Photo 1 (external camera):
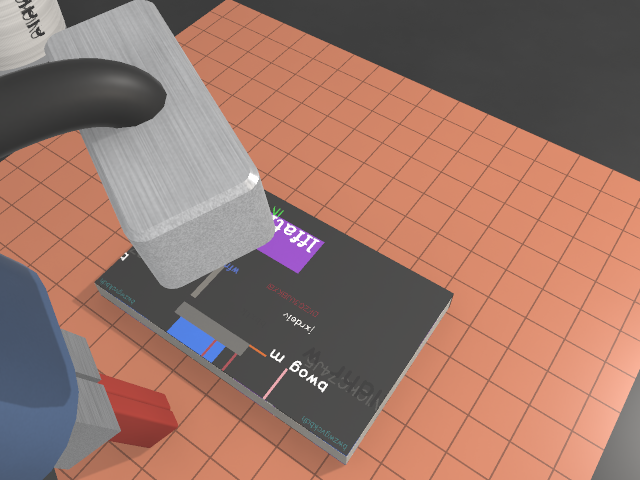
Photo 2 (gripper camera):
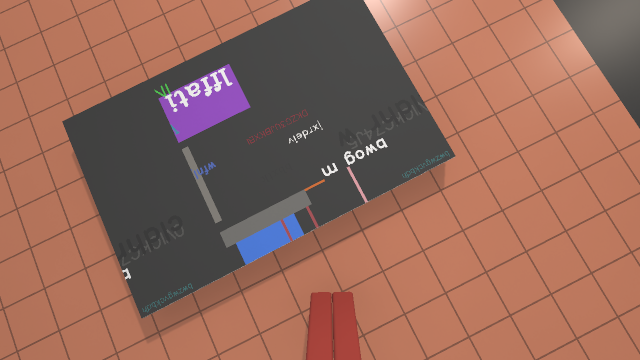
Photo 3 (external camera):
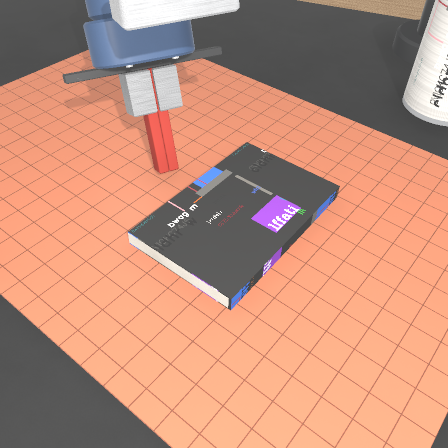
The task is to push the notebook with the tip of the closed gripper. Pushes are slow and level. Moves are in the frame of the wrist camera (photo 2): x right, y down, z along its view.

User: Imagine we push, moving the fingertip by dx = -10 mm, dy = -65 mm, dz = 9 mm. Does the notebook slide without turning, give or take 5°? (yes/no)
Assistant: no
